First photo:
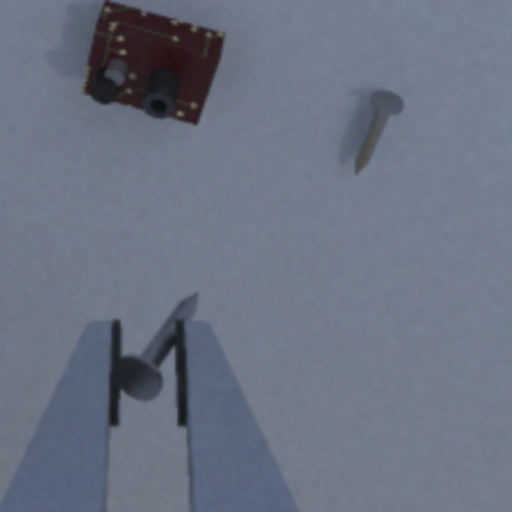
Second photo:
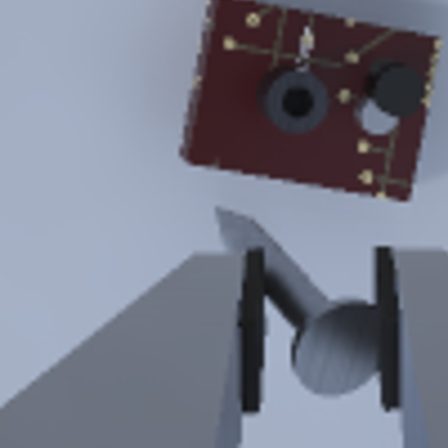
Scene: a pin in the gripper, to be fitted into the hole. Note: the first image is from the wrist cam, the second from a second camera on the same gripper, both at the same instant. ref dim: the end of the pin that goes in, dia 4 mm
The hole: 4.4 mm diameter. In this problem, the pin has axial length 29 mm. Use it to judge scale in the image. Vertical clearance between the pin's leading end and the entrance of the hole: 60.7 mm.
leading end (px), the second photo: [218, 209]
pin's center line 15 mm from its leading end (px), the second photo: [279, 278]
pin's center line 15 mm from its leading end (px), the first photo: [168, 335]
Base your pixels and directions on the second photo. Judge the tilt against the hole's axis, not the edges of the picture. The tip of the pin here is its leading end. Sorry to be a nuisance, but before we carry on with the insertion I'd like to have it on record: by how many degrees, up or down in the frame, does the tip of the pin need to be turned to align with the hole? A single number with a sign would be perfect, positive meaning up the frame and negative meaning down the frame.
-16°
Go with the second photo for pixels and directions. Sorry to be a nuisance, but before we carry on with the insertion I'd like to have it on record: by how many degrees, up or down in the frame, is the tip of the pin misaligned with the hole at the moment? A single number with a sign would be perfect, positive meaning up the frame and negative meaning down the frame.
+16°
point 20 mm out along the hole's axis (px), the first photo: [144, 159]
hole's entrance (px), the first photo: [158, 106]
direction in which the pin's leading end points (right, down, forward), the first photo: [0.41, -0.36, 0.84]
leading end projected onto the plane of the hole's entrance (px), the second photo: [167, 140]
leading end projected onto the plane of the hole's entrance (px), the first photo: [228, 100]
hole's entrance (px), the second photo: [297, 102]
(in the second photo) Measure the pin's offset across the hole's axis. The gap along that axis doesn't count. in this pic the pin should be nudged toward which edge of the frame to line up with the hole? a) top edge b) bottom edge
a
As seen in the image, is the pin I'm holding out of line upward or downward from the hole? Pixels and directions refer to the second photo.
downward
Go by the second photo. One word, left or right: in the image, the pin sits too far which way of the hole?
left
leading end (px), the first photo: [197, 293]
